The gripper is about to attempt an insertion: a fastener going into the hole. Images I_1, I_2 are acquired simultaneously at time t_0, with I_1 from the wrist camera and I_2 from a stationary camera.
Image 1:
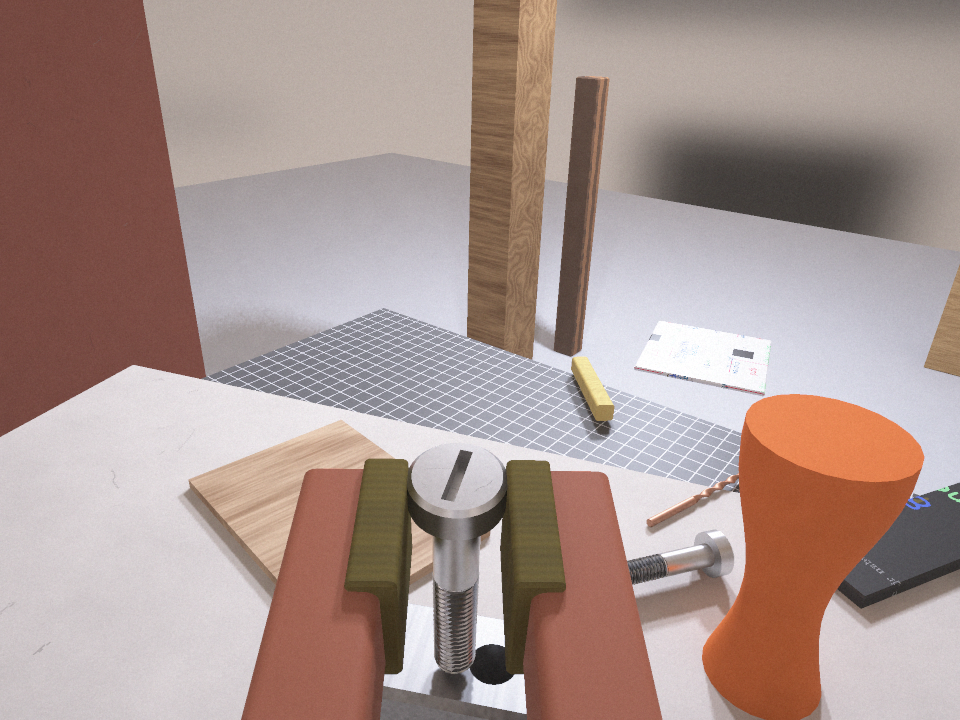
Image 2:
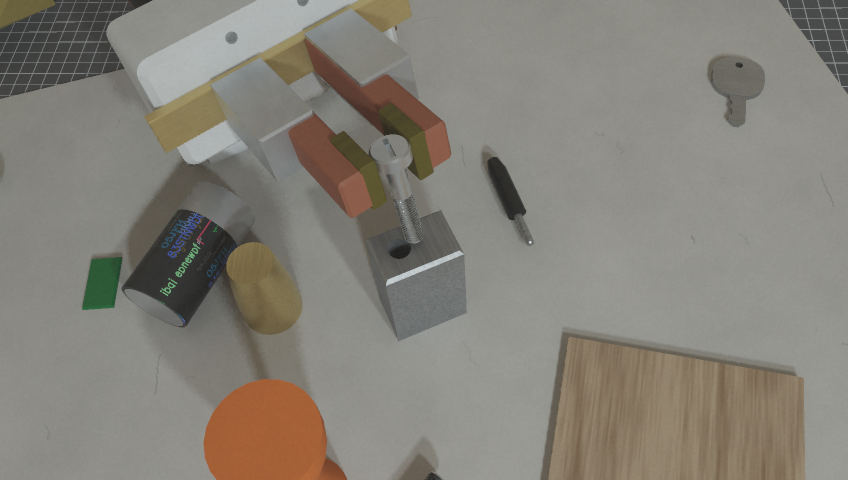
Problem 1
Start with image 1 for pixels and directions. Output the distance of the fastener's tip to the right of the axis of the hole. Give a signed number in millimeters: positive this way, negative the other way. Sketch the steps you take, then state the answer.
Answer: Lower end at (454, 655), hole at (493, 663)
Gap along the axis ≈ 2.1 mm
Pushed straight in, it lands at (454, 663)
Its miss has a component of 38.4 px to the left
Scale that way ≈ 5.17 px/mm
Offset = 38.4 / 5.17 = 7.4 mm
Final answer: -7.4
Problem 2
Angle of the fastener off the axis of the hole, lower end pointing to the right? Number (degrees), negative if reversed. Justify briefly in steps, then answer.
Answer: Lower end at (454, 655)
30 mm back along its center line: (456, 557)
If it were straight, that would be at (456, 532)
The difference has a component of 1.3 px to the right
At about 5.92 px/mm, that's 1.3 / 5.92 = 0.2 mm
Its top leans asin(0.2 / 30) = 0° that way
Final answer: 0
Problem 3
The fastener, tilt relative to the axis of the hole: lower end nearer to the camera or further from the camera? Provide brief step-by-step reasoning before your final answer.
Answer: If it were straight, the fastener would be seen about 40° from end-on
It's seen about 30° from end-on
Its top leans 40 - 30 = 10° nearer to the camera, so its lower end points further from the camera
Final answer: further
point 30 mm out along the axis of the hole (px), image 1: (499, 542)
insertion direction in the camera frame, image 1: [-0.03, 0.90, 0.44]
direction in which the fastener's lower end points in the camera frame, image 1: [-0.03, 0.80, 0.60]
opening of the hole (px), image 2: (399, 248)
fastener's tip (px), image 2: (414, 236)
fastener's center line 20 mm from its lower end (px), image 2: (404, 203)
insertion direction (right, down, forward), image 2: [0.07, 0.51, 0.86]
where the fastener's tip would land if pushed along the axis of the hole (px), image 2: (414, 239)
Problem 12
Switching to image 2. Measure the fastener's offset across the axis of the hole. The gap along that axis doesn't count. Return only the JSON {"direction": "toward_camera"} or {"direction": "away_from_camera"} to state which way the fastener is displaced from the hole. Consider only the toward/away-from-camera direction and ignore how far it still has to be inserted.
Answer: {"direction": "away_from_camera"}
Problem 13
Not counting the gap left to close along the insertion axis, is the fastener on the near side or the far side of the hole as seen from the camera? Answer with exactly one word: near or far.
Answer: far
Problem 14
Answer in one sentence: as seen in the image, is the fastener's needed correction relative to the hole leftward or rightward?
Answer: Its needed correction is leftward.
